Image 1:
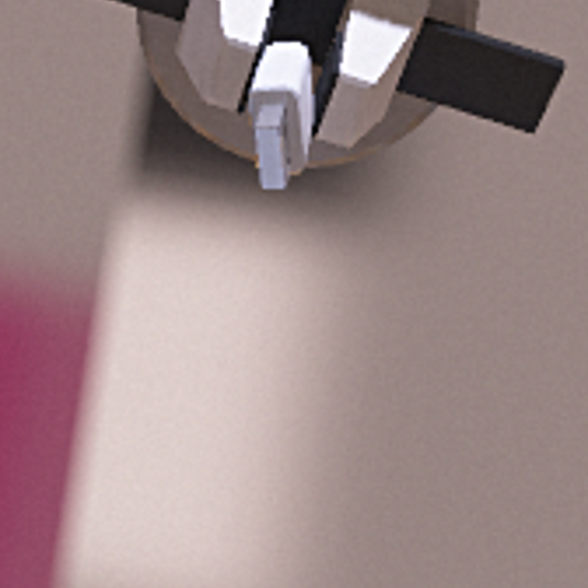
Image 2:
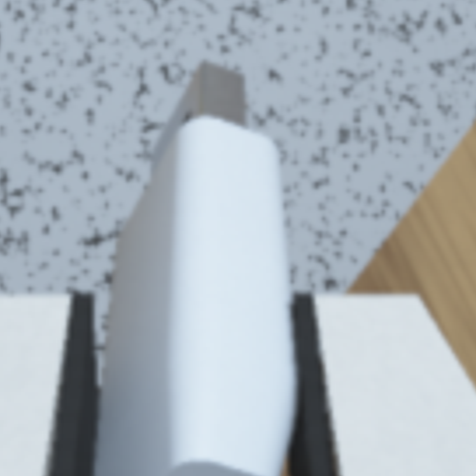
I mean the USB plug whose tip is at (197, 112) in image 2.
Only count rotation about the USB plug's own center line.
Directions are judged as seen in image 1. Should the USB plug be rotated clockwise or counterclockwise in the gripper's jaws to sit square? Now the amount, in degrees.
clockwise, 24.2°
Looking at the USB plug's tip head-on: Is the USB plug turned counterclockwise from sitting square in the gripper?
yes
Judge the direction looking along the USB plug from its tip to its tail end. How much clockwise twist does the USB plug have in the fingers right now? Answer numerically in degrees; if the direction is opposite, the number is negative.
-24.2
